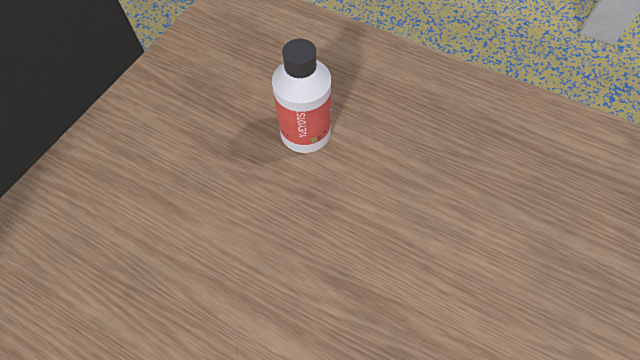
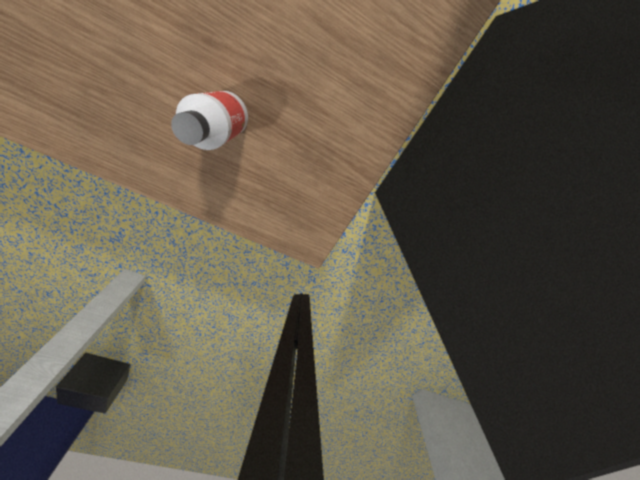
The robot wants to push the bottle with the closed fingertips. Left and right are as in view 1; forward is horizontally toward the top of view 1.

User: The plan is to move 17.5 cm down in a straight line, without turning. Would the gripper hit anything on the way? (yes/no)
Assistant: no
